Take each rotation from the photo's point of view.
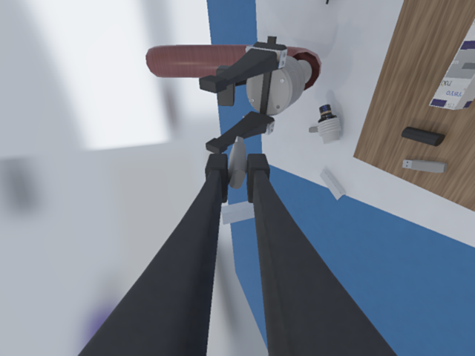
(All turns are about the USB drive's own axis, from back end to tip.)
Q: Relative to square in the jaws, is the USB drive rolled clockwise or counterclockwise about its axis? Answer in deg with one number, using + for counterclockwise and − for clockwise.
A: -19
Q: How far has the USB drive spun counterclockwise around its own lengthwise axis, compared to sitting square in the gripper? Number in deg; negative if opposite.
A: -19
